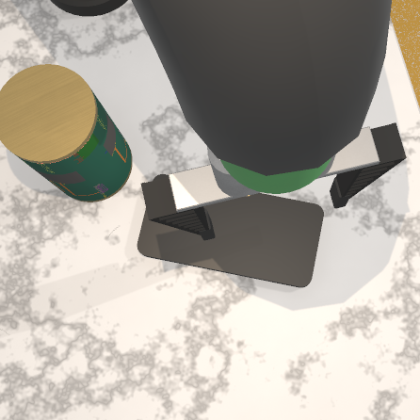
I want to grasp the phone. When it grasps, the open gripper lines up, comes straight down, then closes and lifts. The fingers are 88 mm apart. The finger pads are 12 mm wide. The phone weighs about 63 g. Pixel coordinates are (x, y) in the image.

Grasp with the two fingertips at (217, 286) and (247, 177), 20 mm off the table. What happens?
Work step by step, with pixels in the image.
Way in: clear.
Between the pads: nothing. They close 11 mm short of it.
Answer: The fingers miss it, and close on air.
